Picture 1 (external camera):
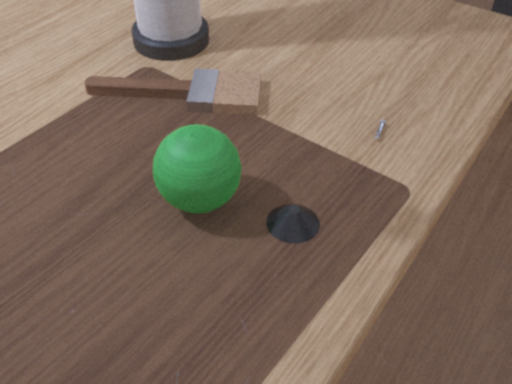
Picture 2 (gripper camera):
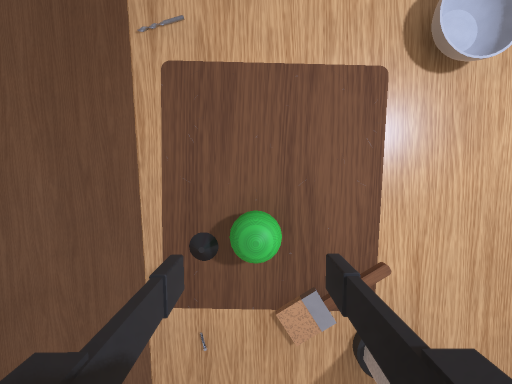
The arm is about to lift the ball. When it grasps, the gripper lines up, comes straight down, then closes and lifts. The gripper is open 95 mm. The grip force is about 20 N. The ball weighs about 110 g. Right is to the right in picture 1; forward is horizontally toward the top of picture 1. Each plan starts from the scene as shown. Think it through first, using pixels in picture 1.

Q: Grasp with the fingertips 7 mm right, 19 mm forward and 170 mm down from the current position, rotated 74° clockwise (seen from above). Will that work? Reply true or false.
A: Open fingertips: (165, 200) and (214, 126)
Their height above the table: 43 mm
Way in: clear.
The fingers overlap it by 28 mm from their tips.
Width at the pads: 68 mm
Once gripped, the pads press on it about 10° from head-on.
Weight: about 110 g
Center of mass: (197, 169), 4 mm horizontally from the middle of where it's gripped
The pads can hold that.
Answer: true

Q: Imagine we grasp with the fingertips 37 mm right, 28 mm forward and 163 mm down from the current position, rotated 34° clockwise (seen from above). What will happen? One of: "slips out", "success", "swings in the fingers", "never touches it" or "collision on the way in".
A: Open fingertips: (210, 114) and (248, 186)
Their height above the table: 50 mm
Way in: clear.
The fingers overlap it by 17 mm from their tips.
They meet a corner or a slope.
That's too steep for friction to hold.
Answer: slips out

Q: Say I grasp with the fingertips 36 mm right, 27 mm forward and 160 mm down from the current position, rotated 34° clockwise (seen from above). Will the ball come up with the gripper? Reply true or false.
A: Open fingertips: (209, 111) and (247, 183)
Their height above the table: 54 mm
Way in: clear.
The fingers overlap it by 14 mm from their tips.
They meet a corner or a slope.
That's too steep for friction to hold.
Answer: false

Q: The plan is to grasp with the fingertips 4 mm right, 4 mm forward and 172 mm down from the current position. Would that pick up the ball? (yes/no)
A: Open fingertips: (141, 152) and (233, 200)
Their height above the table: 42 mm
Way in: clear.
The fingers overlap it by 29 mm from their tips.
Width at the pads: 67 mm
Once gripped, the pads press on it about 15° from head-on.
Weight: about 110 g
Center of mass: (197, 169), 16 mm horizontally from the middle of where it's gripped
The pads can hold that.
Answer: yes
